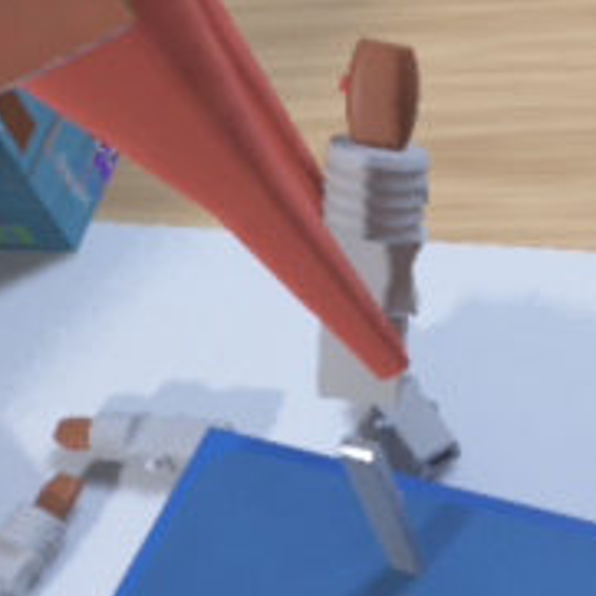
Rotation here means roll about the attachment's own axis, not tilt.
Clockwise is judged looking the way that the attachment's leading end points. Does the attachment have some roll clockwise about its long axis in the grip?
yes
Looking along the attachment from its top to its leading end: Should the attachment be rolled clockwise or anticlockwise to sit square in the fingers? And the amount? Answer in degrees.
anticlockwise, 25°
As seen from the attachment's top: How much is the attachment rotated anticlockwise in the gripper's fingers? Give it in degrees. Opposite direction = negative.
-25
